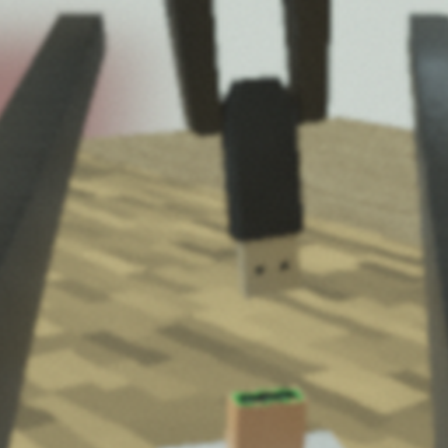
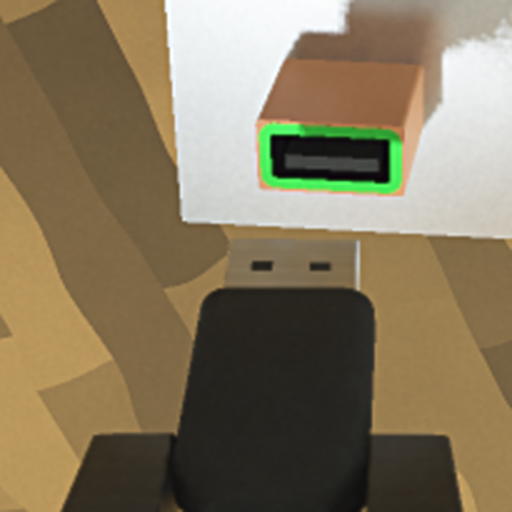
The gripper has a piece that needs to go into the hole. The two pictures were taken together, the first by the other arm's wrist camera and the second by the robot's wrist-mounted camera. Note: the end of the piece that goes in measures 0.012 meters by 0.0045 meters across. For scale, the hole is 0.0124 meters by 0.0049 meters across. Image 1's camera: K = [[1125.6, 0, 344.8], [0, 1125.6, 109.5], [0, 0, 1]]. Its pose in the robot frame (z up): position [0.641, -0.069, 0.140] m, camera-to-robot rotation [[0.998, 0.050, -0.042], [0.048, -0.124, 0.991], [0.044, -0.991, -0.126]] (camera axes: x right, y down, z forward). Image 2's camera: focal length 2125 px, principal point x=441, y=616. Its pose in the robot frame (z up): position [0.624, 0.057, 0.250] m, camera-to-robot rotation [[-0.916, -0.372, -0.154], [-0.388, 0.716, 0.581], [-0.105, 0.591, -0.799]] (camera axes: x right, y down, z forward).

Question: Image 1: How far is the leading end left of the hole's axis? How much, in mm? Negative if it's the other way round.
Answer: 0.0

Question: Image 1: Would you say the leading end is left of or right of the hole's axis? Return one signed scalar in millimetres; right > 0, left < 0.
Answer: 0.0

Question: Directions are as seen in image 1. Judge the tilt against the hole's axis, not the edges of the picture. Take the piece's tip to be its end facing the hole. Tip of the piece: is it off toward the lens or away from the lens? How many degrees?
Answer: Away from the lens, 1.8°

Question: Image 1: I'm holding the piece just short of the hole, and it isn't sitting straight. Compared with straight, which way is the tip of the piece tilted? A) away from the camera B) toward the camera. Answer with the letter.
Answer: A

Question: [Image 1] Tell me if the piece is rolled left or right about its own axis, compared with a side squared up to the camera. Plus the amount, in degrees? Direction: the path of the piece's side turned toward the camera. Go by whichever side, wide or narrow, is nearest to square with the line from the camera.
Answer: Unclear from this view: somewhere between 3.0 deg right and 31.0 deg right. A closer look or another angle would help.

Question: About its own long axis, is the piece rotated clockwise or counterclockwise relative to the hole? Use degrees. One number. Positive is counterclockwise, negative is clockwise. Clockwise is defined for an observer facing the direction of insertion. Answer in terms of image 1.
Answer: 0.0

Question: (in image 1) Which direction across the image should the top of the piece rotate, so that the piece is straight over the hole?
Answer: Right
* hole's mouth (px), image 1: x=267, y=396
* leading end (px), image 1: x=271, y=291
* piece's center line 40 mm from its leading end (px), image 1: x=257, y=98
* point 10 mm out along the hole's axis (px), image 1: x=269, y=350
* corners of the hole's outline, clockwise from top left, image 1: x=235, y=395, x=292, y=390, x=299, y=398, x=241, y=404
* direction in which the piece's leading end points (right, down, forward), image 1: [0.06, 0.99, 0.16]
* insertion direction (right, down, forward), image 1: [-0.04, 0.99, 0.13]
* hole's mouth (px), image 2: x=330, y=158
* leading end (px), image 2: x=295, y=259
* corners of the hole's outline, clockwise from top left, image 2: x=269, y=133, x=391, y=139, x=391, y=183, x=271, y=177
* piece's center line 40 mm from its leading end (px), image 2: x=268, y=495
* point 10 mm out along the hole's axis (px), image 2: x=315, y=201
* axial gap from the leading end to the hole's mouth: 22.4 mm
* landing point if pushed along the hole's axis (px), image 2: x=330, y=159
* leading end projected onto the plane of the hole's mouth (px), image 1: x=267, y=396
